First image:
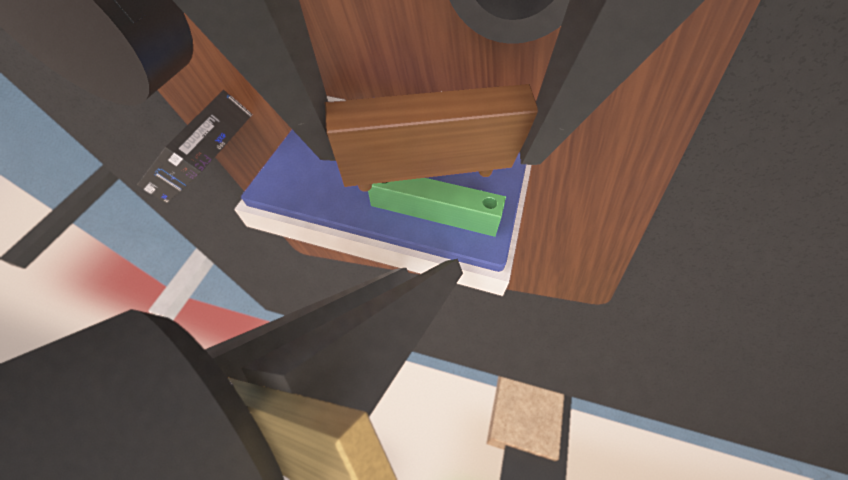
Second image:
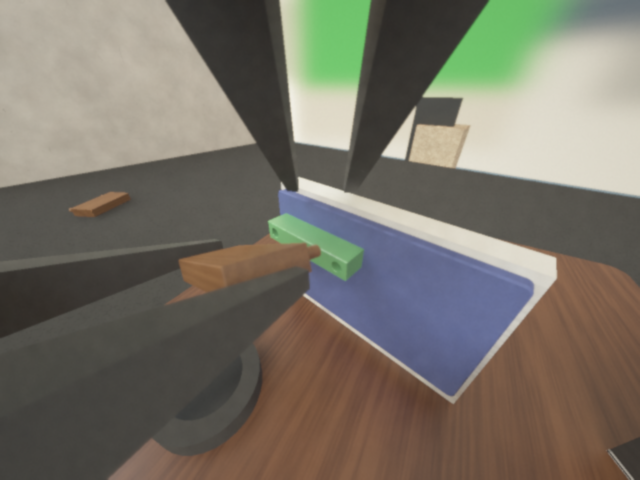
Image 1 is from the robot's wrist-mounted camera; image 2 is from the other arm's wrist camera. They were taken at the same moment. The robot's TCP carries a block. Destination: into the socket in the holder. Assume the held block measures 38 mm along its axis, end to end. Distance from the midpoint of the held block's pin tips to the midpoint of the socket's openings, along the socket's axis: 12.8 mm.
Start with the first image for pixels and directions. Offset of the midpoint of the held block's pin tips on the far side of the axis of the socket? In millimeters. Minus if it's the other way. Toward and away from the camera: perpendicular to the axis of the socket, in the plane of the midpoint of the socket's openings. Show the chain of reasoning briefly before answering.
The first image: leading end at [426, 179], socket at [436, 190]
The second image: leading end at [285, 250], socket at [302, 248]
Let g be the gap along the axis, d the offset away from the first image's camera, and s the offset to the right in the first image
s ≈ -3.9 mm
In the first image it looks 4.0 mm out along the axis: 0.65 g + 0.76 d + 0.02 s = 4.0
In the second image it looks -3.1 mm across the axis (down is positive): 0.87 d - 0.49 s = -3.1
Solving: g = 13.0 mm, d = -5.8 mm
Answer: -5.8
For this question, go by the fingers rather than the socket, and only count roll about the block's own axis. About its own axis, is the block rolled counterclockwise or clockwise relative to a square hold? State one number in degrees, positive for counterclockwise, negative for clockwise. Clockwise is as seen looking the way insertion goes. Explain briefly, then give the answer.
Across its leading end, its midline runs from [358, 187] to [491, 171]
Square in the fingers, that would run from [358, 175] to [492, 182]
So it's rolled about 11° counterclockwise
Answer: 11
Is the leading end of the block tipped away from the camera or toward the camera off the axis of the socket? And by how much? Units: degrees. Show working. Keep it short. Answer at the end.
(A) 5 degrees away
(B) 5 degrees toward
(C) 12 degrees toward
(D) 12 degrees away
If it were straight, the block would be seen about 43° from end-on
It's seen about 31° from end-on
Its rear end leans 43 - 31 = 12° toward the camera, so its leading end points away from the camera
Answer: D
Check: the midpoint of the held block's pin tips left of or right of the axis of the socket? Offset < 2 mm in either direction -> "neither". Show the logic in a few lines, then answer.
Leading end at [426, 179], socket at [436, 190]
Gap along the axis ≈ 12.8 mm
Pushed straight in, it lands at [426, 200]
Its miss has a component of 9.6 px left
Scale that way ≈ 2.45 px/mm
Offset = 9.6 / 2.45 = 3.9 mm
Answer: left
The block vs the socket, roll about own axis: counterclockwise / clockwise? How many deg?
counterclockwise, 27 degrees
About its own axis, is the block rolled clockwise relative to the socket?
no
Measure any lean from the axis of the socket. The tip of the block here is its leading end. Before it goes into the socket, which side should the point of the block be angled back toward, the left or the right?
It should be angled back toward the right.
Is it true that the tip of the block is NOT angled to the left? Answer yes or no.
no
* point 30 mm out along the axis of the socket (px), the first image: [438, 132]
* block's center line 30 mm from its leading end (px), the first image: [431, 126]
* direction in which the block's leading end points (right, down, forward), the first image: [-0.06, 0.36, 0.93]
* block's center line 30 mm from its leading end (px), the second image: [220, 269]
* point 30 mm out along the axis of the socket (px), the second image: [253, 277]
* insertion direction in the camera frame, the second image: [0.66, -0.41, 0.63]
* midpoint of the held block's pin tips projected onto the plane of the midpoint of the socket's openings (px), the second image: [305, 239]
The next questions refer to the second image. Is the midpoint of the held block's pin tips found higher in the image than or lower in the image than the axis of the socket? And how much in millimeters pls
higher, 3.2 mm
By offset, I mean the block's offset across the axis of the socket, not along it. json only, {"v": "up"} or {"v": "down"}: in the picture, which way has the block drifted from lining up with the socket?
{"v": "up"}
